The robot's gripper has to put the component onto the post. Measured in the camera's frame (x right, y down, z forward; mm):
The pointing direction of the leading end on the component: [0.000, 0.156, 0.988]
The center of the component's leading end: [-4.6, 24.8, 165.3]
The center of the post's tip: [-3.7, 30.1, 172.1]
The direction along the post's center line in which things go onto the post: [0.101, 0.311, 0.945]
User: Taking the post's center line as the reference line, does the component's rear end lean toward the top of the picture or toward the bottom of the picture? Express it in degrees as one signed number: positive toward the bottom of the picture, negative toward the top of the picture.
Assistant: 9.2
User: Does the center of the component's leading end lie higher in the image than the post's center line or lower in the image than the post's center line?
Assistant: higher
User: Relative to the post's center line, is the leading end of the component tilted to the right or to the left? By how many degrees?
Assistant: left, 5.7°
